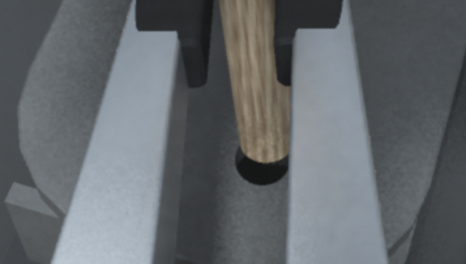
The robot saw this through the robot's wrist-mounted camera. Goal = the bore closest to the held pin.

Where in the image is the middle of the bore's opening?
[262, 159]
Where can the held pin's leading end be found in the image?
[267, 142]
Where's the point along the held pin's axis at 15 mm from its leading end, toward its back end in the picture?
[259, 70]
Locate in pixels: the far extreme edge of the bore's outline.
[263, 134]
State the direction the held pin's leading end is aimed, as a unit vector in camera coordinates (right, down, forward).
[0.03, 0.66, 0.75]
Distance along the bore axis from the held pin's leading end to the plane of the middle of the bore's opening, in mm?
14.1 mm
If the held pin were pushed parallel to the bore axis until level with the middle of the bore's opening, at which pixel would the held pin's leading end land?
[265, 187]
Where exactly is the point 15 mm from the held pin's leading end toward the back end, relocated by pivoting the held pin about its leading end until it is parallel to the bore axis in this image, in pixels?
[270, 86]
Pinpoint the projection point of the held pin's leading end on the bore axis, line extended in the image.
[264, 113]
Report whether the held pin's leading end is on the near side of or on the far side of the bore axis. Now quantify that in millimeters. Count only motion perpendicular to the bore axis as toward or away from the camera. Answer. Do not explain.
4.1 mm to the near side
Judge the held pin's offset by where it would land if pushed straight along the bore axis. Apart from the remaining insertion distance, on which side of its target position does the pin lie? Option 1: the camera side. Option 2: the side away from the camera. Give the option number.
1
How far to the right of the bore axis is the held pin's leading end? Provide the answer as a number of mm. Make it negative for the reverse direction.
0.6
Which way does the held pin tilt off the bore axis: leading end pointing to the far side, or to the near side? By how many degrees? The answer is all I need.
8 deg to the near side
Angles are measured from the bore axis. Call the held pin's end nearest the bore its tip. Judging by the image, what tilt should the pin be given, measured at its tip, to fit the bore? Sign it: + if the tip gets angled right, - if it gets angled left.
-5°
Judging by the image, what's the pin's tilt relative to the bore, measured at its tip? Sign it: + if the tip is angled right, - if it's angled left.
5°
